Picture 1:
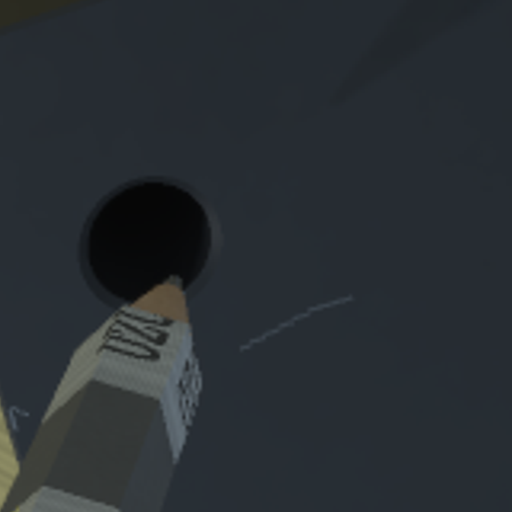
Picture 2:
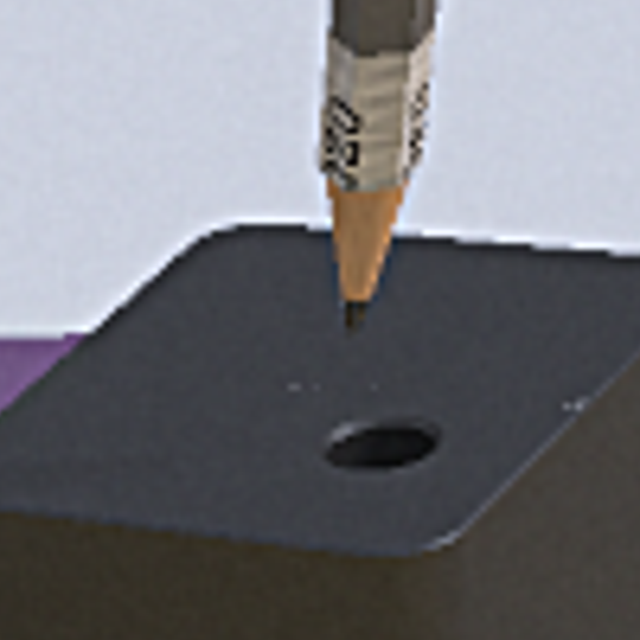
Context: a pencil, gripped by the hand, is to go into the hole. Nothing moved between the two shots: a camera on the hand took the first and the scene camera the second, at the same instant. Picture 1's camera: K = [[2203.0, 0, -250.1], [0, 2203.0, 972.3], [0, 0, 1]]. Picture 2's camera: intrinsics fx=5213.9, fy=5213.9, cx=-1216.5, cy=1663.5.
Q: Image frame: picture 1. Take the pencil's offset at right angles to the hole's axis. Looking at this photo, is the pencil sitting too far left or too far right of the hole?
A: It's sitting too far right.
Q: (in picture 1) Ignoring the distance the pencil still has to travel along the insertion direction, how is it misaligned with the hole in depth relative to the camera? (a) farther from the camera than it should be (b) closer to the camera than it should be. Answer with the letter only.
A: b
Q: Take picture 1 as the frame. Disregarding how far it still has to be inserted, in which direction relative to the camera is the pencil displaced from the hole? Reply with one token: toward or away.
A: toward
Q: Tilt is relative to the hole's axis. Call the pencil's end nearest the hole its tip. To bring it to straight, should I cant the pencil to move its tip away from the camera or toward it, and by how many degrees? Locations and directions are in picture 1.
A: Tip toward the camera, 6°
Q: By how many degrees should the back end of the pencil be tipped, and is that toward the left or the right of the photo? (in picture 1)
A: 11°, toward the right.
